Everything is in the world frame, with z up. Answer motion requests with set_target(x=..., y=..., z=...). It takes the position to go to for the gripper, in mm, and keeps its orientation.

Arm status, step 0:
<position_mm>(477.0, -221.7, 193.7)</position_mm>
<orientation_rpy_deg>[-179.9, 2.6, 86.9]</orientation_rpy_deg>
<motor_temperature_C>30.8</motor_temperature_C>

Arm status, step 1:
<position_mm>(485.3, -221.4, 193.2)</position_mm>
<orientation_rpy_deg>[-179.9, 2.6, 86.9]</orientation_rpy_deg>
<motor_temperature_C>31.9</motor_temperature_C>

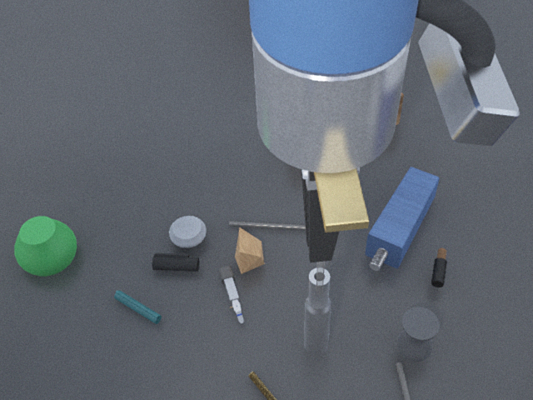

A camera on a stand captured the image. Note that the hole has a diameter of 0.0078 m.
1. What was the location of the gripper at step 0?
(477.0, -221.7, 193.7)
